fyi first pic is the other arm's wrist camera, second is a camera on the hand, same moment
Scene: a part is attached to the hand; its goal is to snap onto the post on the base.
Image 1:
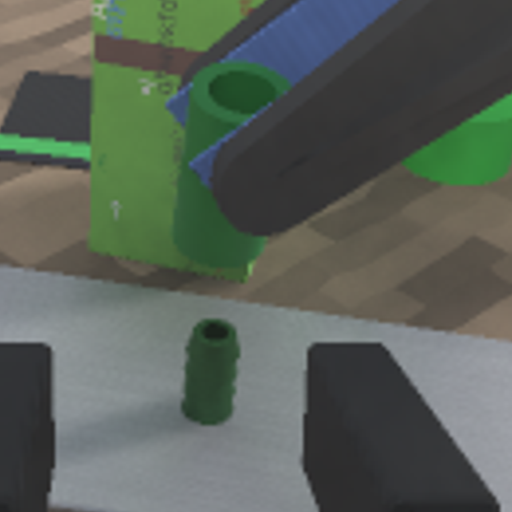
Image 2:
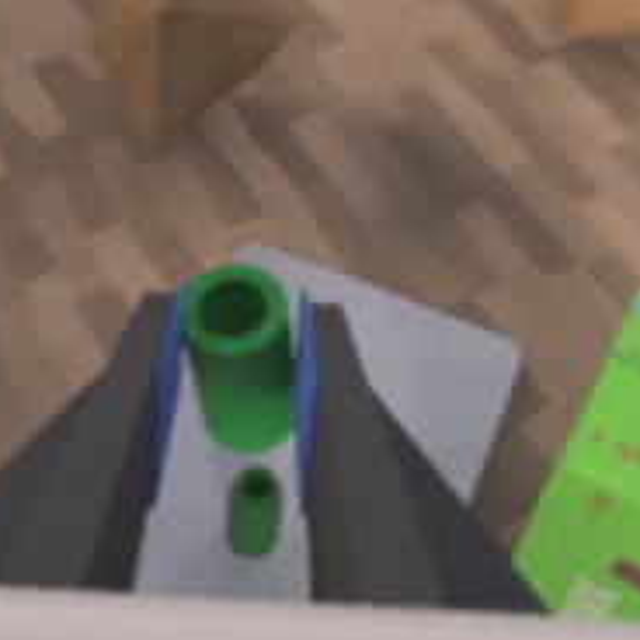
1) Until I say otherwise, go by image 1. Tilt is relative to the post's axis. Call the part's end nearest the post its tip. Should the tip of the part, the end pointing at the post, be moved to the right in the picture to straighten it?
Yes
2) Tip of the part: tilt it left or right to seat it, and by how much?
Right by 3°
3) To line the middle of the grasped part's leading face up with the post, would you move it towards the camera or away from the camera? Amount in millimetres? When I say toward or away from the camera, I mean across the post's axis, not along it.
2.3 mm away
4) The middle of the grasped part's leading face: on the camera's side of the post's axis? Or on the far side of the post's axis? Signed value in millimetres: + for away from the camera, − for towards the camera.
-2.3
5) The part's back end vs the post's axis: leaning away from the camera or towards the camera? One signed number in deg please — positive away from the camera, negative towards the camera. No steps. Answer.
-7
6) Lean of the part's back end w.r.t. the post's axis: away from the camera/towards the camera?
Towards
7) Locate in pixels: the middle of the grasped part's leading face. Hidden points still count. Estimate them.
[218, 237]
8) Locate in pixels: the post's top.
[215, 332]
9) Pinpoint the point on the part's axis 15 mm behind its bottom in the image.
[231, 157]
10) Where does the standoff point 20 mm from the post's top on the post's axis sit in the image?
[225, 228]
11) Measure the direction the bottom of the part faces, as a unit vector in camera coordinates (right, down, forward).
[-0.08, 0.64, 0.77]
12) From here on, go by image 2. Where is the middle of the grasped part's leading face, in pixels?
[251, 410]
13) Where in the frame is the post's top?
[257, 486]
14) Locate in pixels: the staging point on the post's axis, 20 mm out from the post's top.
[263, 420]
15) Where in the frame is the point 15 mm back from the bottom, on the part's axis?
[241, 354]
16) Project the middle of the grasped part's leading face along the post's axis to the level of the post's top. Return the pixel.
[245, 476]
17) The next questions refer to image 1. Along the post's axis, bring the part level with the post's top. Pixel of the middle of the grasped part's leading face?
[208, 340]
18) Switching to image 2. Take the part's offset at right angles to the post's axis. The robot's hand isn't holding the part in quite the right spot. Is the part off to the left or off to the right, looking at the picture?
It's off to the left.
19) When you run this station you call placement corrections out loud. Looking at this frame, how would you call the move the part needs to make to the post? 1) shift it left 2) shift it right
2
